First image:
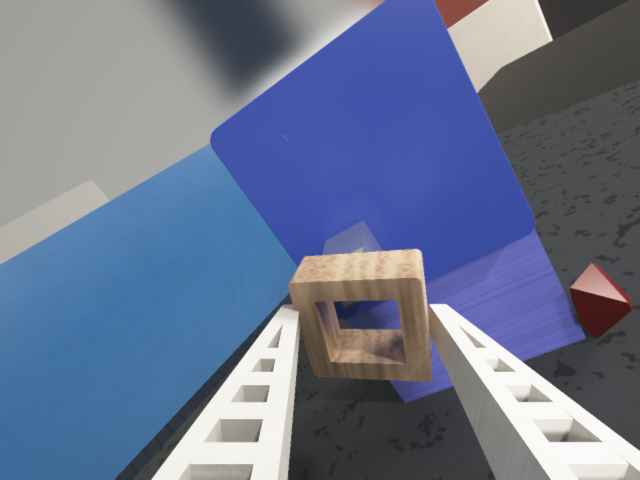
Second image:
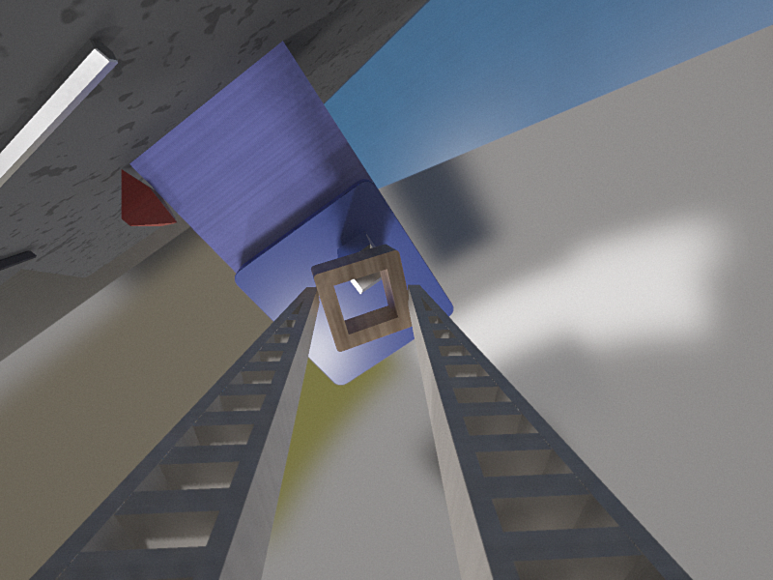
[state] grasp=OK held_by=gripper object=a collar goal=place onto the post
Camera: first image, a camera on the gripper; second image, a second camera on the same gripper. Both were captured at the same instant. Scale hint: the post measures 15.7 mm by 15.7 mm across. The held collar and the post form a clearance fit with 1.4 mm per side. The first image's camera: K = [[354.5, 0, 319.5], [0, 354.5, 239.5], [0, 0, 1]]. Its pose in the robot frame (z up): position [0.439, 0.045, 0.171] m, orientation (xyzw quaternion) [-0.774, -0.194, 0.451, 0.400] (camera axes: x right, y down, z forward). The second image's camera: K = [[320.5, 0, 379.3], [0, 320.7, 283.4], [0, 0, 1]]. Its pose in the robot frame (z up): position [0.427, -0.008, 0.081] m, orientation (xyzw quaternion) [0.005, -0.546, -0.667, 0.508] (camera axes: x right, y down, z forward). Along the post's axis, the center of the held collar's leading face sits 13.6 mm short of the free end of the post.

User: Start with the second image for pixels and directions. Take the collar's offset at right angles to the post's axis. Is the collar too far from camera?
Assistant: Yes

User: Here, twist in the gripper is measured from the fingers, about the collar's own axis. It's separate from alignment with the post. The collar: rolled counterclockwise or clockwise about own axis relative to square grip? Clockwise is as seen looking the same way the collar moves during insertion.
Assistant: Counterclockwise

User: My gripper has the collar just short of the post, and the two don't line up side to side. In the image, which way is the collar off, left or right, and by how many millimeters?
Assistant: Left, 4.4 mm

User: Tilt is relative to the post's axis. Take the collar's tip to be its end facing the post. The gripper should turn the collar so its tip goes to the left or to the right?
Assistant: So the tip goes to the right.

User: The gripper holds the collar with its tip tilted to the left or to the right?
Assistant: The tip is tilted to the left.

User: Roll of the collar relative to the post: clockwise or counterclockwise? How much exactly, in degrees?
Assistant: Clockwise, 21°

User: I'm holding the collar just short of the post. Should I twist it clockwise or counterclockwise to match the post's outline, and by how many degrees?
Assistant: Counterclockwise, 21 degrees.

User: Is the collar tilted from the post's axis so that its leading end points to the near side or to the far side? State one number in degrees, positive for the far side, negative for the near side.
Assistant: 4

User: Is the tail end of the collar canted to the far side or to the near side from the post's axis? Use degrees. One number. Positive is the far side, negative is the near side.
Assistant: -4
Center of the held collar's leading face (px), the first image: [367, 301]
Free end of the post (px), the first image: [353, 282]
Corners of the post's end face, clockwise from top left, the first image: [326, 276], [360, 258], [380, 289], [347, 305]
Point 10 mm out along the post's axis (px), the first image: [352, 301]
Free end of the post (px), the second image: [365, 271]
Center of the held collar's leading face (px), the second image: [359, 291]
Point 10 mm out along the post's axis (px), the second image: [368, 280]
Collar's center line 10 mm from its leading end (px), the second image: [366, 300]
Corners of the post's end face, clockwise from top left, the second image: [345, 268], [369, 252], [385, 274], [362, 289]
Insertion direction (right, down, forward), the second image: [-0.15, -0.39, 0.91]
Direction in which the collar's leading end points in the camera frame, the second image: [-0.28, -0.29, 0.92]
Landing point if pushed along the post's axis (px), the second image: [356, 277]
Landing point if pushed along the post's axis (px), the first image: [367, 275]

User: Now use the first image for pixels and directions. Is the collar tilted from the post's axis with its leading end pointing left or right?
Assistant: Right

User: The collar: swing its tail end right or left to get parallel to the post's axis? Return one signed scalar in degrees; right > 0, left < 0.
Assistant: 8

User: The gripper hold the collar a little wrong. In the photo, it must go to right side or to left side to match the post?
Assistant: Left side

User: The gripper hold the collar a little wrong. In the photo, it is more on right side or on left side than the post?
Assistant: Right side

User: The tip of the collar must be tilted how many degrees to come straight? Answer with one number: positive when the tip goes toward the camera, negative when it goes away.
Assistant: -5°

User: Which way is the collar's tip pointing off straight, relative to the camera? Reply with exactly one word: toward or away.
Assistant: toward
